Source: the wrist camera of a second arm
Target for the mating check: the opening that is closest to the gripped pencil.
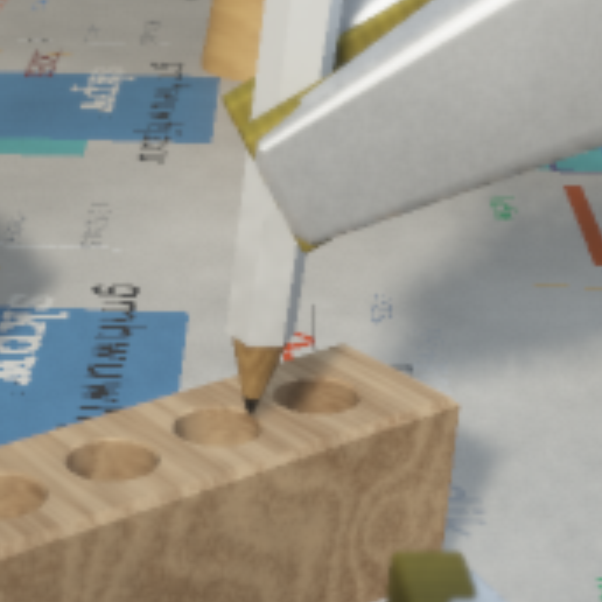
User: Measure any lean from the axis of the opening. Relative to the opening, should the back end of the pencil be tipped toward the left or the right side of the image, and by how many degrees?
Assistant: Toward the left side, 4 degrees
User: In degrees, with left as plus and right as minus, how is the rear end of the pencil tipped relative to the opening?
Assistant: -4°
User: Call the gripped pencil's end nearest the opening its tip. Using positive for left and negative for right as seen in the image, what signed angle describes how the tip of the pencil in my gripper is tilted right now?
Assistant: 4°
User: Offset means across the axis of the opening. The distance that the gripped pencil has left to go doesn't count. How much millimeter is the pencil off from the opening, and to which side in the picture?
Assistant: 4.8 mm to the right
